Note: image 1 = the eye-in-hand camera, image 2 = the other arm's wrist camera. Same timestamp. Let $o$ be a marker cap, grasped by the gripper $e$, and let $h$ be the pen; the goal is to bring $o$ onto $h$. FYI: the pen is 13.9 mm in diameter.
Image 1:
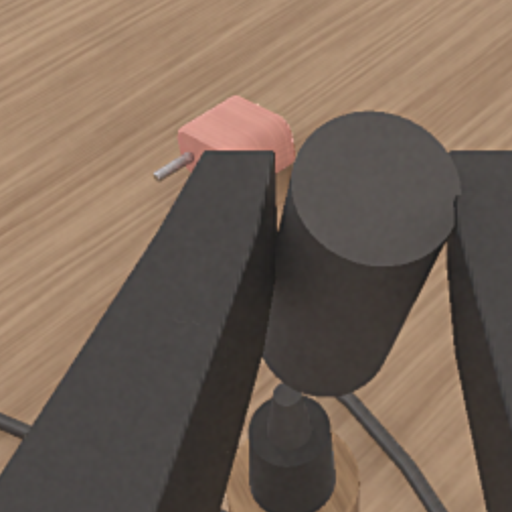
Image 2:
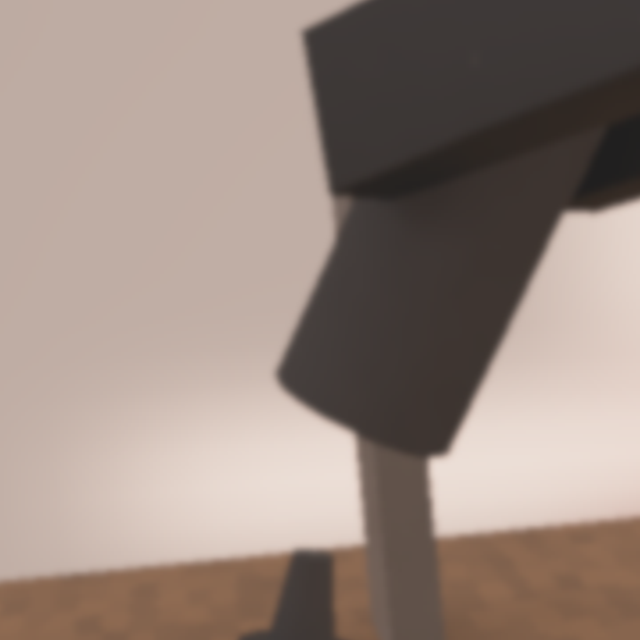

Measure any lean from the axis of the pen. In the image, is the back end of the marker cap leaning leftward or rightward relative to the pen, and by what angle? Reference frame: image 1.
Rightward, 7.7°
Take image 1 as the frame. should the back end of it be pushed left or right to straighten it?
left
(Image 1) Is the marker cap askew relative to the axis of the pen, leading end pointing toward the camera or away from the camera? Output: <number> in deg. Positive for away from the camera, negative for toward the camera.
+15.0
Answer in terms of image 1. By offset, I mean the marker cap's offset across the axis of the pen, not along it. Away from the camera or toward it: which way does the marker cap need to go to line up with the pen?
toward
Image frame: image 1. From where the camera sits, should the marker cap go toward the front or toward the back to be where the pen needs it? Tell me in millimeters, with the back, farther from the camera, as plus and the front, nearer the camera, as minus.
-1.0 mm
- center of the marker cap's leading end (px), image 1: (323, 331)
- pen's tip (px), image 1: (287, 393)
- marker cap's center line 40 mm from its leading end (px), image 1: (369, 206)
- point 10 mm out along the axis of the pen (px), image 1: (284, 354)
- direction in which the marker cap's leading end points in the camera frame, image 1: [-0.17, 0.52, 0.83]
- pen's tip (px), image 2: (313, 553)
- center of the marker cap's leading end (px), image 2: (362, 414)
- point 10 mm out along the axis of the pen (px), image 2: (326, 455)
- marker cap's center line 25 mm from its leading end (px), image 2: (467, 188)
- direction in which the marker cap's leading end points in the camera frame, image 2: [-0.45, 0.87, 0.22]
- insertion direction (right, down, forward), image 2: [-0.17, 0.96, 0.22]
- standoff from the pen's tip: 1.36 cm
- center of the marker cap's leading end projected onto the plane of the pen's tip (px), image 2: (344, 545)
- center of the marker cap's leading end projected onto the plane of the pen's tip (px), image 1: (325, 385)
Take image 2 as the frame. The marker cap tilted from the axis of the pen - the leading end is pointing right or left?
left
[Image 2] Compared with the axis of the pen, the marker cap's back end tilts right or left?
right
